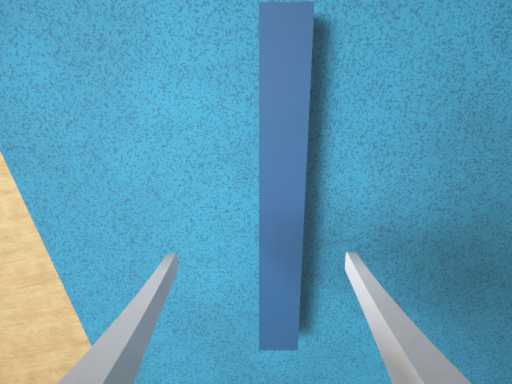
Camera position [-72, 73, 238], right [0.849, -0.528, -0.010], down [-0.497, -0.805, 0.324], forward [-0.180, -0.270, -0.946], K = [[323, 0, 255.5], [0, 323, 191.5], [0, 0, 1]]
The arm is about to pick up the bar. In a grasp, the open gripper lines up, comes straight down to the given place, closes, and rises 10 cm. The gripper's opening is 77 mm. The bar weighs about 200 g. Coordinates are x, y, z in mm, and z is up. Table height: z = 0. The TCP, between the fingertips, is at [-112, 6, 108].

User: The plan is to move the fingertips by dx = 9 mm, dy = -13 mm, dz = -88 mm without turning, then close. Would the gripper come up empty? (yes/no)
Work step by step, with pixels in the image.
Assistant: Open fingertips: [227, 204] and [333, 203]
Their height above the table: 20 mm
Way in: clear.
The fingers overlap it by 9 mm from their tips.
Width at the pads: 31 mm
Once gripped, the pads press on it head-on.
Weight: about 200 g
Center of mass: [280, 200], 0 mm horizontally from the middle of where it's gripped
The pads can hold that.
Answer: no

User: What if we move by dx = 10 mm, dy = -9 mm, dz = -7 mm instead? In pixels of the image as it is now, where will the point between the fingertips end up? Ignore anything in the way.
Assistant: [288, 256]
